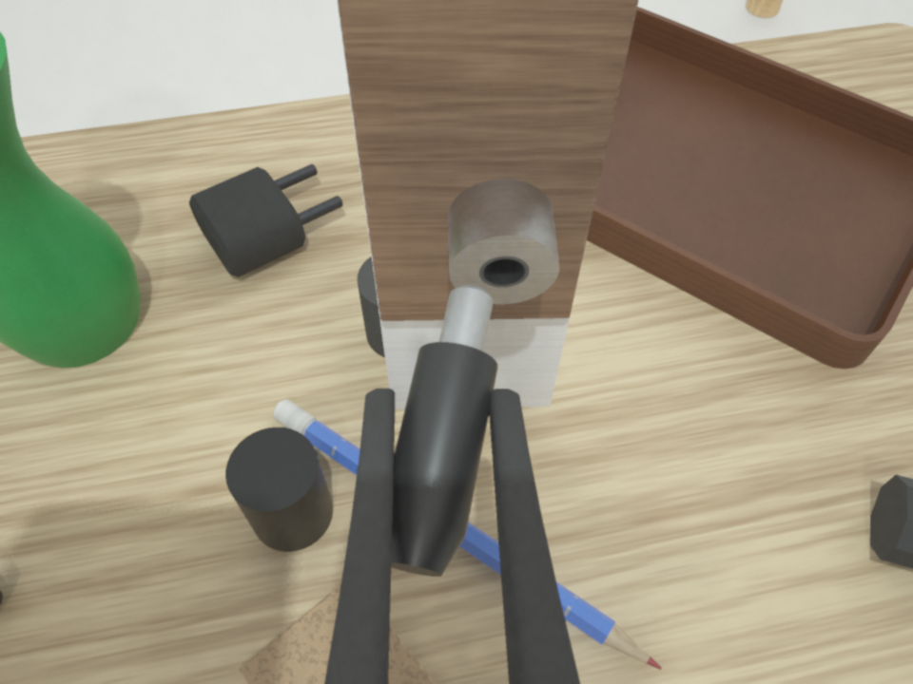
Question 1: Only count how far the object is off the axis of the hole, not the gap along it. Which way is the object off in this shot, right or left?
It's off to the left.
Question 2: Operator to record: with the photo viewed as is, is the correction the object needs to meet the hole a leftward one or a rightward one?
Rightward
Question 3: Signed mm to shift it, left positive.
-6.4 mm
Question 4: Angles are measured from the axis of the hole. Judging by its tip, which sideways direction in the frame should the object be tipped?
Left
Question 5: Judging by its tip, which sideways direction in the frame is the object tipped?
Right
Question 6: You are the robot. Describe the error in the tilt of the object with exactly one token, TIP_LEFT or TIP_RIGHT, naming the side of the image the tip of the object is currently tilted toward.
TIP_RIGHT
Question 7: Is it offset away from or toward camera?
Toward
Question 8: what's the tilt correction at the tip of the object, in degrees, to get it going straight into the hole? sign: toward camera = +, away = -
-9°
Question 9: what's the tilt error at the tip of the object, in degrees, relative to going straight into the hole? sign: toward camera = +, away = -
+9°
